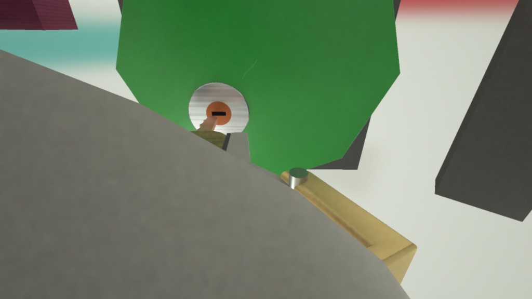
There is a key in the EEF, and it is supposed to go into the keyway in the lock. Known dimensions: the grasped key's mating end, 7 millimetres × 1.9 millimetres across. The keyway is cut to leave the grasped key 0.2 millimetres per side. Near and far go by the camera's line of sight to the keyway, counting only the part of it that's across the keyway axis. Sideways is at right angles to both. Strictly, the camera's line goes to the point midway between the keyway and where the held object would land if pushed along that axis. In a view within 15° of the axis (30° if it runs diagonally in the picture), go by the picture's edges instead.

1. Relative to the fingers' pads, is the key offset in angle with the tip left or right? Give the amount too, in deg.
0.0°
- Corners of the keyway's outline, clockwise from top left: (211, 111), (225, 111), (226, 115), (211, 115)
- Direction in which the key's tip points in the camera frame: [-0.02, -0.48, 0.88]
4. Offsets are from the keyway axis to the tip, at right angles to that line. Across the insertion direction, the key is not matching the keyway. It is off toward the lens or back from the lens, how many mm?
Back from the lens, 1.8 mm.
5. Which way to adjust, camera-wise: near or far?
Near.
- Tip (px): (211, 117)
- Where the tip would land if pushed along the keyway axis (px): (213, 114)
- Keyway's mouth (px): (218, 113)
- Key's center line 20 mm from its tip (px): (202, 134)
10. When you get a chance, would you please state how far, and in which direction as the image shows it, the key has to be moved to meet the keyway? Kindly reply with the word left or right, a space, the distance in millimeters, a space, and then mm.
right 2.2 mm
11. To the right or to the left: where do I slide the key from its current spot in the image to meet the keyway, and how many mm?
To the right, 2.2 mm
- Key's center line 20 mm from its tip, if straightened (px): (202, 134)
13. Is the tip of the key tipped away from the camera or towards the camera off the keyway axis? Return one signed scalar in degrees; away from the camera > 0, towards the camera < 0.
0.0
